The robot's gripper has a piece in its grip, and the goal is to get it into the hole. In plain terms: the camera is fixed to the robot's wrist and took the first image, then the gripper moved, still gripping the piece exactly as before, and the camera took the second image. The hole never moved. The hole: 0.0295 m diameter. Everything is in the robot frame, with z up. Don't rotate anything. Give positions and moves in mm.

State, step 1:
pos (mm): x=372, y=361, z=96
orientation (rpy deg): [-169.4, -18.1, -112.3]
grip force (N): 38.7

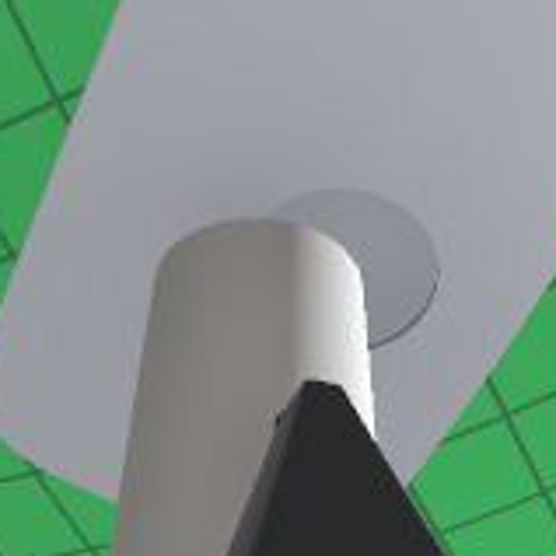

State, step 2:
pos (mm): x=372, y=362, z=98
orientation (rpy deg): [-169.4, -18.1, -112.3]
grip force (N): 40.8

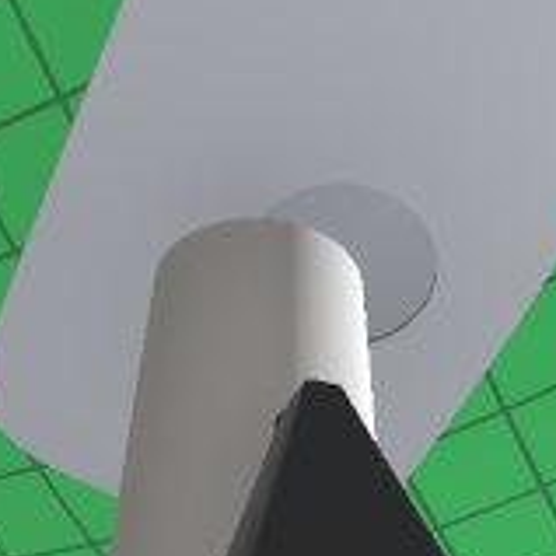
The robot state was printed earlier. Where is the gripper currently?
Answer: x=372, y=362, z=98
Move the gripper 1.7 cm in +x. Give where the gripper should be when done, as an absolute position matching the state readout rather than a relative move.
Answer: x=389, y=362, z=98
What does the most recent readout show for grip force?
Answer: 40.8 N
